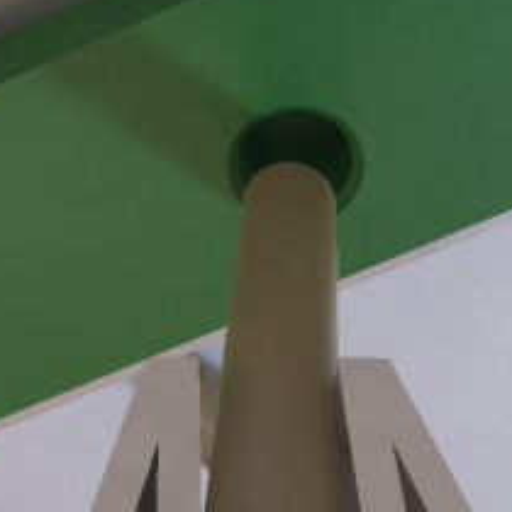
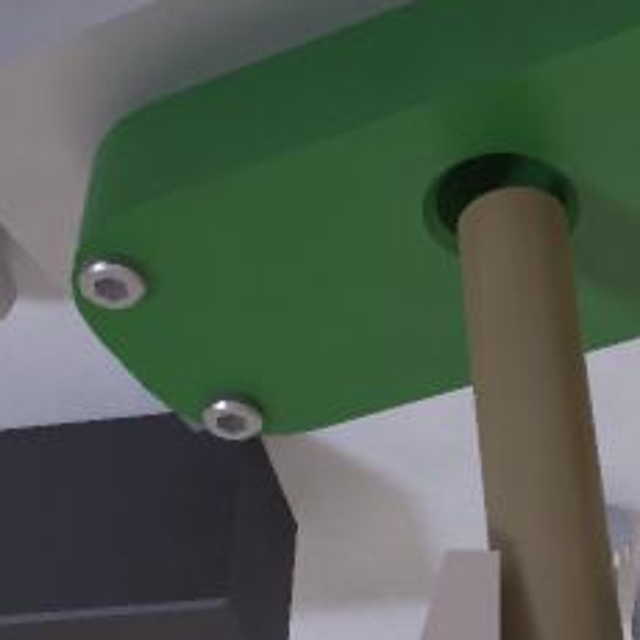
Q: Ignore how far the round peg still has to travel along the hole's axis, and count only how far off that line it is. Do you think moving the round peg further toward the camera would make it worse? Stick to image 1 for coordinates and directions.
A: No
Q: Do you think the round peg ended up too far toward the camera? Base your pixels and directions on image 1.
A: No
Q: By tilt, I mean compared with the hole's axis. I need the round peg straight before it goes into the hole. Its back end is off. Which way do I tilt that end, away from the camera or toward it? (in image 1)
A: Away from the camera.
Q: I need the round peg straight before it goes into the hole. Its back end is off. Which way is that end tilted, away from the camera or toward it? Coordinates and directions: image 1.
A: Toward the camera.
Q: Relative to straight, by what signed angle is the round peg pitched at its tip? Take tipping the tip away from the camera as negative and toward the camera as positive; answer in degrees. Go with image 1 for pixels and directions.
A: -5°
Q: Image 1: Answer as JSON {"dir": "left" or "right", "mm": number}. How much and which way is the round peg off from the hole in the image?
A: {"dir": "left", "mm": 1}
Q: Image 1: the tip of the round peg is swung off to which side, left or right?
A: right
